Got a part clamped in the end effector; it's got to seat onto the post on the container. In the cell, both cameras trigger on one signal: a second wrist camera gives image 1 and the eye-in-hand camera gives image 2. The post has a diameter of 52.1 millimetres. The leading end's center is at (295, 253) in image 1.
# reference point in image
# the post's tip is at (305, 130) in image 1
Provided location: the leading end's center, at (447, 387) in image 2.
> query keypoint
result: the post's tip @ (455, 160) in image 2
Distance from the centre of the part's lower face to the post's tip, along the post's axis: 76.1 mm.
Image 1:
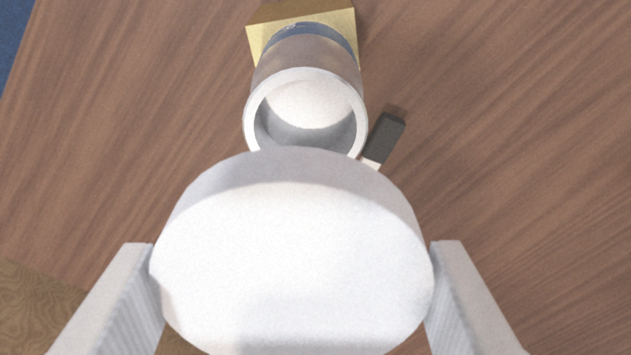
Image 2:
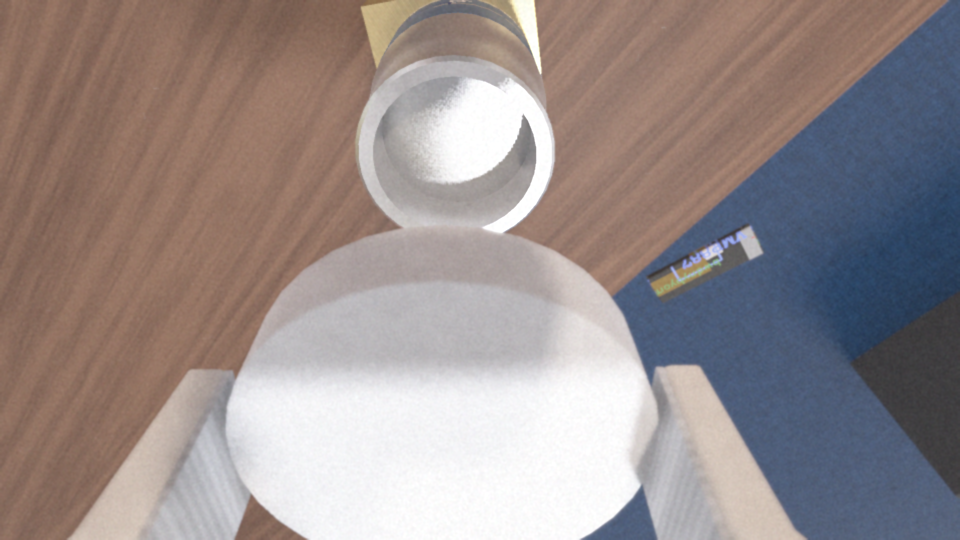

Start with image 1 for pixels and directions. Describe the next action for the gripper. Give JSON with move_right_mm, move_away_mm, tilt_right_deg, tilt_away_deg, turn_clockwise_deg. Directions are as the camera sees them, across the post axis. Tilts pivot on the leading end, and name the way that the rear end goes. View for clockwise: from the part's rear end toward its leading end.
{"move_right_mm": 0.9, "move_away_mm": 5.7, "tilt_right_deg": 1, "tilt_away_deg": 0, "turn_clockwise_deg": 0}

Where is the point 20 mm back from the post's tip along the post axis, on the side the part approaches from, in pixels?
(304, 154)

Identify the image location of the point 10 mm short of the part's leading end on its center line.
(292, 287)

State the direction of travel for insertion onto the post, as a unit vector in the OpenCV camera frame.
[0.00, -0.55, 0.83]

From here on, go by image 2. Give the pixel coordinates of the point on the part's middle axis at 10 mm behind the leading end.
(446, 439)

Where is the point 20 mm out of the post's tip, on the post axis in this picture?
(453, 194)

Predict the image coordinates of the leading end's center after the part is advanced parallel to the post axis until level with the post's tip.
(457, 180)

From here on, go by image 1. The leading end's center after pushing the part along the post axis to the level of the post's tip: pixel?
(303, 117)

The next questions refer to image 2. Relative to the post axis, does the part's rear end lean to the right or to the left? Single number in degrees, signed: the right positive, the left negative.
1
